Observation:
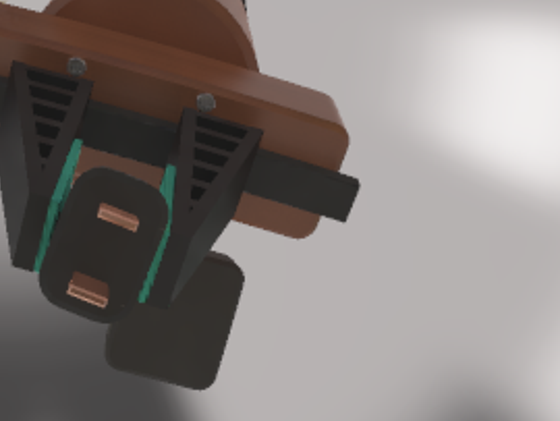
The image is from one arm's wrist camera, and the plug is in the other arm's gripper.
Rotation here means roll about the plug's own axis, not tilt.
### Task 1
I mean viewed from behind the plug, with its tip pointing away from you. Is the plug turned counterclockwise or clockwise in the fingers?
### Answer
Counterclockwise
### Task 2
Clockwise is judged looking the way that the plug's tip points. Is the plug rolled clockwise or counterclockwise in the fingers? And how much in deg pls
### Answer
Counterclockwise, 6°
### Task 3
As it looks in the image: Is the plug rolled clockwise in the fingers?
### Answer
Yes
